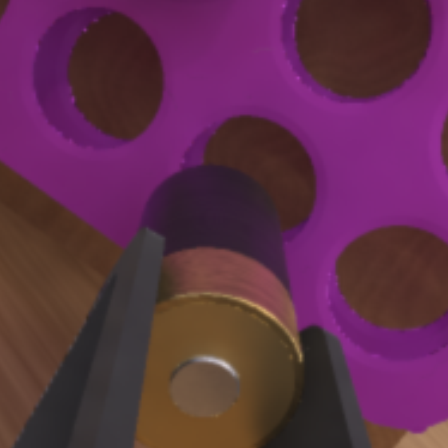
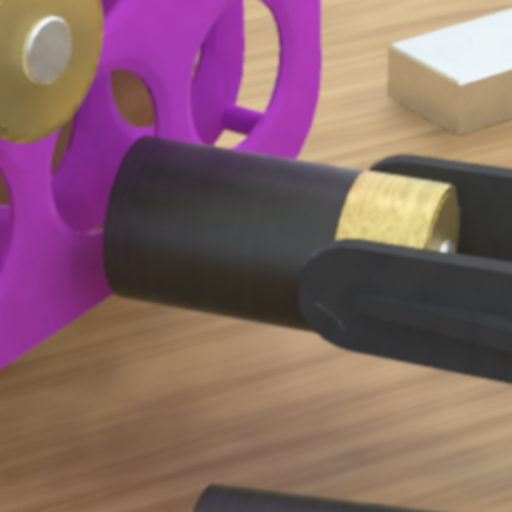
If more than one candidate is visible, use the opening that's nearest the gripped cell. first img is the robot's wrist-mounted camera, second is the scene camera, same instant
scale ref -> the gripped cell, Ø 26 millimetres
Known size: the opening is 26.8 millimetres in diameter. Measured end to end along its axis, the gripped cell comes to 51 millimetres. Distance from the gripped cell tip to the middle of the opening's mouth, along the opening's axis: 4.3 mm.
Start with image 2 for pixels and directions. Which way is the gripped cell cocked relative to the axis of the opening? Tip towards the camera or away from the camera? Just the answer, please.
towards

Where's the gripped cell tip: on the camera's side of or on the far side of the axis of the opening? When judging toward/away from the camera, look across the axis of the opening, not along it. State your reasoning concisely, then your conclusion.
Image 2: tip at (132, 216), opening at (110, 153)
Image 1: tip at (210, 230), opening at (245, 187)
Let g be the gap along the axis, d the offset away from image 2's camera, and s the offset downward in image 2
s ≈ 8.3 mm
In image 2 it looks 6.2 mm out along the axis: 0.81 g + 0.58 d - 0.01 s = 6.2
In image 1 it looks 1.9 mm across the axis (down is positive): 0.95 d - 0.32 s = 1.9
Solving: g = 4.3 mm, d = 4.8 mm
Answer: far side

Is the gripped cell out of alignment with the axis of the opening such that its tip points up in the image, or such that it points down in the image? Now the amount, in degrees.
7° down

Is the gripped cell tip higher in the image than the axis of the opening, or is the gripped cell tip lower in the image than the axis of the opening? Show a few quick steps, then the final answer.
Tip at (132, 216), opening at (110, 153)
Gap along the axis ≈ 4.3 mm
Pushed straight in, it lands at (111, 209)
Its miss has a component of 52.8 px down in the image
Scale that way ≈ 6.34 px/mm
Offset = 52.8 / 6.34 = 8.3 mm
Answer: lower
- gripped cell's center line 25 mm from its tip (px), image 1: (208, 292)
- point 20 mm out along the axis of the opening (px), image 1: (222, 207)
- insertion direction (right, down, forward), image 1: [0.18, -0.22, 0.96]
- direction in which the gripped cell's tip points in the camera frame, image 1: [-0.04, -0.40, 0.92]
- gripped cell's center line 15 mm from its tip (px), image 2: (222, 231)
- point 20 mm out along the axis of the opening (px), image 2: (213, 185)
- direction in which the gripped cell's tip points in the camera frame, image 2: [-0.96, -0.16, 0.24]
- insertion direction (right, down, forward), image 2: [-0.84, -0.26, 0.48]
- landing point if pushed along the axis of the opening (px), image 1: (215, 225)

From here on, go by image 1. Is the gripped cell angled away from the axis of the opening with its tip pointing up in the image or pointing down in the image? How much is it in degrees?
11° up

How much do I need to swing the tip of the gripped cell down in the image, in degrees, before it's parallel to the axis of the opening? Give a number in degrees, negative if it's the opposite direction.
11

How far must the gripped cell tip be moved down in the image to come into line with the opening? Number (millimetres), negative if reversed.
-7.6

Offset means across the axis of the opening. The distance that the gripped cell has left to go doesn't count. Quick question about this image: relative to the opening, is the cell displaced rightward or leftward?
It's displaced leftward.

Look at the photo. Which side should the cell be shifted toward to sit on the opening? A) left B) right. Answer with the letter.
B
